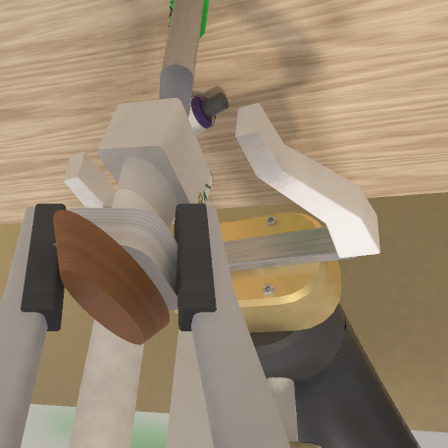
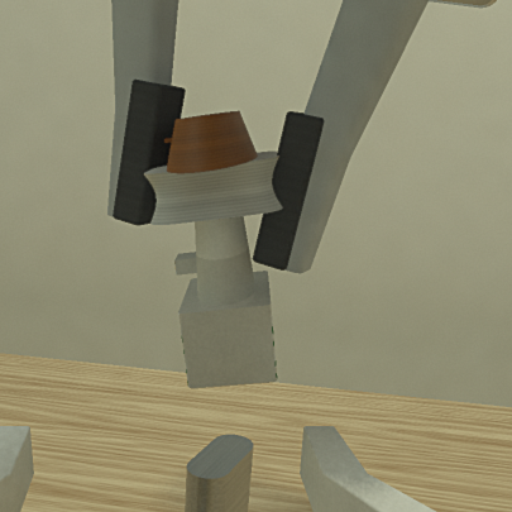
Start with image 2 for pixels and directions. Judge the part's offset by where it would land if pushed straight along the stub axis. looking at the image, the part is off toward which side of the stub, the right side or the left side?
the right side

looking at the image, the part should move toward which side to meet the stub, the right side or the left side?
the left side

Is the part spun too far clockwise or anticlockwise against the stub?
anticlockwise

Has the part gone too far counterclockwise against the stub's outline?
Yes

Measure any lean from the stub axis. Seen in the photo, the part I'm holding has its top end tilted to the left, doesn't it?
Yes

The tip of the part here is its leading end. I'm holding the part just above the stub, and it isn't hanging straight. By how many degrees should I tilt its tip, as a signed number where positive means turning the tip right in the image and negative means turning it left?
-10°

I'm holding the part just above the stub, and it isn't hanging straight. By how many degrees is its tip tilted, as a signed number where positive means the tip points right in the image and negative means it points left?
10°

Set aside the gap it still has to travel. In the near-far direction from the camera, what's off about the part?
It's too far from the camera.

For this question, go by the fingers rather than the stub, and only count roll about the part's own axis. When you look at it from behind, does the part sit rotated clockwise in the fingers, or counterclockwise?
counterclockwise
